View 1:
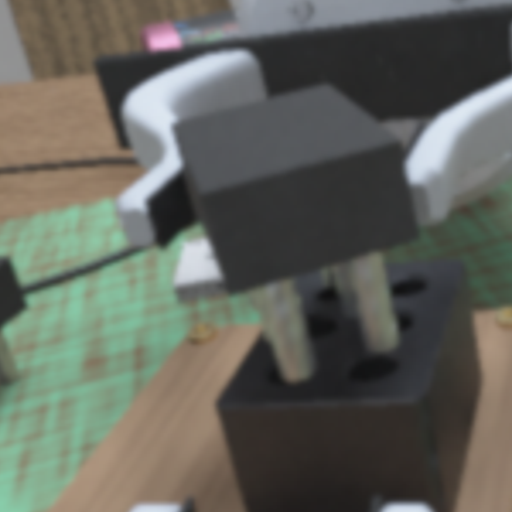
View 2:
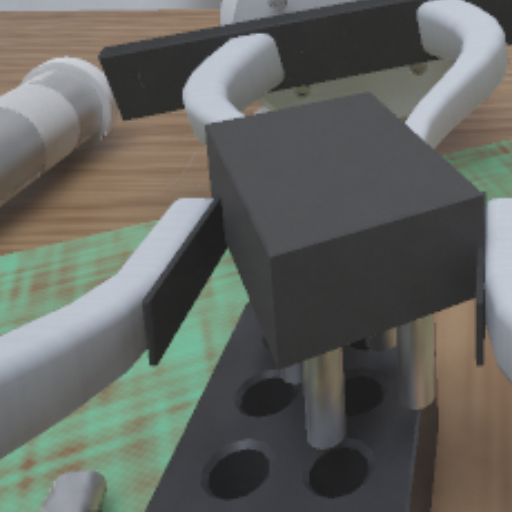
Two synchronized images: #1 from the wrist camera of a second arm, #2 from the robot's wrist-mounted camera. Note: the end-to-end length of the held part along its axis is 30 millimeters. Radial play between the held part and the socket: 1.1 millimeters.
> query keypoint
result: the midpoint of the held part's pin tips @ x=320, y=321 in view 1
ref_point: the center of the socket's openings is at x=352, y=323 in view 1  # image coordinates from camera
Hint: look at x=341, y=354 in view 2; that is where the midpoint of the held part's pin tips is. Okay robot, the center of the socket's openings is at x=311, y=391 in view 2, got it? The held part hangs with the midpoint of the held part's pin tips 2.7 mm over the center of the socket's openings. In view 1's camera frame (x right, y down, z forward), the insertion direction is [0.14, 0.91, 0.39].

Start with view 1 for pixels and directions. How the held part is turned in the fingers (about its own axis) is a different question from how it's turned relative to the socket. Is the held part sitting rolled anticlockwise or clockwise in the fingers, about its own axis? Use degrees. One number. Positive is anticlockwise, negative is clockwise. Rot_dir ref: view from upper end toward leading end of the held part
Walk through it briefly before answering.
Across its leading end, its midline runs from x=270, y=337 to x=369, y=306
Square in the fingers, that would run from x=272, y=324 to x=369, y=318
So it's rolled about 30° anticlockwise
=> 30
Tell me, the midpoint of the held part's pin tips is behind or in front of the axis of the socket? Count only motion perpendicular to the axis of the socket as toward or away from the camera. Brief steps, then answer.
View 1: leading end at x=320, y=321, socket at x=352, y=323
View 2: leading end at x=341, y=354, socket at x=311, y=391
Let g be the gap along the axis, d the offset away from view 1's camera, and s the offset to the right in view 1
s ≈ -4.6 mm
In view 1 it looks 1.3 mm out along the axis: 0.88 g + 0.47 d + 0.01 s = 1.3
In view 2 it looks 3.7 mm out along the axis: 0.76 g - 0.65 d - 0.05 s = 3.7
Solving: g = 2.7 mm, d = -2.2 mm
=> In front
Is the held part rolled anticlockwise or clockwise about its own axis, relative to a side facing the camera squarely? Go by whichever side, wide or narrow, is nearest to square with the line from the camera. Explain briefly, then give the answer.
Across its leading end, its midline runs from x=270, y=337 to x=369, y=306
Square to the camera, that would run from x=269, y=334 to x=370, y=309
So it's rolled about 8° anticlockwise
=> Anticlockwise
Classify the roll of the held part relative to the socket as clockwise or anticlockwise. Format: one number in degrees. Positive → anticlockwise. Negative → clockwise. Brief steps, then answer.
Across its leading end, its midline runs from x=270, y=337 to x=369, y=306
Matched to the socket, that would run from x=272, y=325 to x=369, y=318
So it's rolled about 30° anticlockwise
=> 30
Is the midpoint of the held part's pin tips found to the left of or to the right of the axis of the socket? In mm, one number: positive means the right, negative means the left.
-4.6
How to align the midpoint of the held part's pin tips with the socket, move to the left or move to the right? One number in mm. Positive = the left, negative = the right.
-4.6
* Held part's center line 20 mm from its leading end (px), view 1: x=290, y=198
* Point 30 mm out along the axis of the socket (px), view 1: x=313, y=138
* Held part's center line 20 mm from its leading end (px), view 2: x=334, y=225
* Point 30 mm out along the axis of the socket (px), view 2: x=295, y=189
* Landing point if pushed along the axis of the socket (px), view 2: x=342, y=371
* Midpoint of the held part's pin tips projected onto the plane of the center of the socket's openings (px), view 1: x=324, y=337
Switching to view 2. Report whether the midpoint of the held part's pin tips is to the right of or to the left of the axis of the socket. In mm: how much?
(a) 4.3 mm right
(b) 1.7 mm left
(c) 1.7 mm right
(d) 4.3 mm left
a
